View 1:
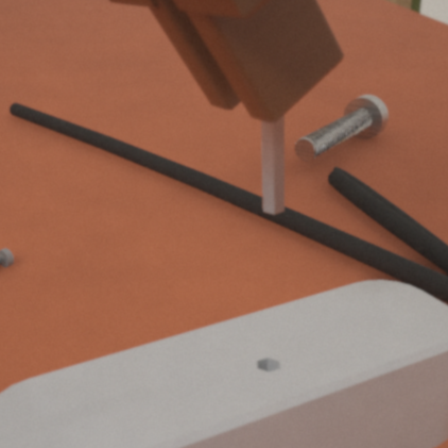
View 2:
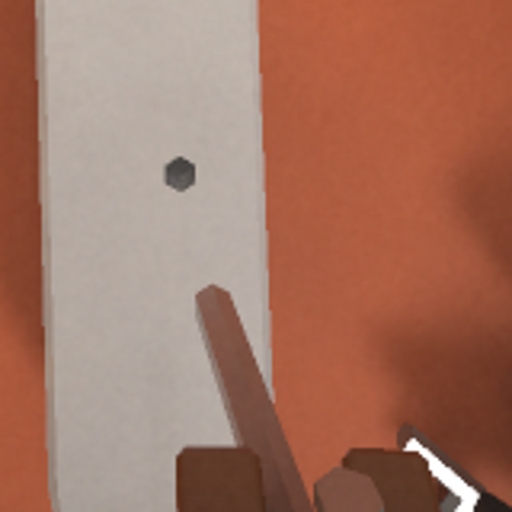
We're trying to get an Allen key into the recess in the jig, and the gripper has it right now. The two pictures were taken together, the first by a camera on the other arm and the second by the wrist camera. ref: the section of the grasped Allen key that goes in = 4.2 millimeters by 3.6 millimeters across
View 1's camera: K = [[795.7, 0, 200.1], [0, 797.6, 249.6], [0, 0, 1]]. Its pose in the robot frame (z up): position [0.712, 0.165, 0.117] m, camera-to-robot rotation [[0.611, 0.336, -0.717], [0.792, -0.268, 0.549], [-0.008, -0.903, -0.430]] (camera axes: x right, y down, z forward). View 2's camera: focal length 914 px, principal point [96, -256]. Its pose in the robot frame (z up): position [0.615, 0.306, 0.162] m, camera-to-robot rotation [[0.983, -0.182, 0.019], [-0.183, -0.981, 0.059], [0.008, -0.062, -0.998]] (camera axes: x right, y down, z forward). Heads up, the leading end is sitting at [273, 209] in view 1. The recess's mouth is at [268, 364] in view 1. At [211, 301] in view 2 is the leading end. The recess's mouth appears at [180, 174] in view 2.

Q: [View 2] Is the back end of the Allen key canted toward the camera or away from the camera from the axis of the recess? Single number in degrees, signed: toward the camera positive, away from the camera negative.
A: -7

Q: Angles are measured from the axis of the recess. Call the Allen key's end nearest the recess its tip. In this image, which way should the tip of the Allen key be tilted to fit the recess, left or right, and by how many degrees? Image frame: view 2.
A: Right, 4 degrees

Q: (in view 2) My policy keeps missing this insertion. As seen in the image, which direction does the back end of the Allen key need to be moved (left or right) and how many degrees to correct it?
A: Left, 4 degrees
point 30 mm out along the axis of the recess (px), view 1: [273, 219]
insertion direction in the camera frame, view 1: [0.01, 0.90, 0.43]
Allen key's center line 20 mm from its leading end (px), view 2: [267, 462]
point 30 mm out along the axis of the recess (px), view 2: [208, 290]
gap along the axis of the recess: 32 mm
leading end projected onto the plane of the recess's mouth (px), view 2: [180, 174]
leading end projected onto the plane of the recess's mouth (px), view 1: [268, 364]
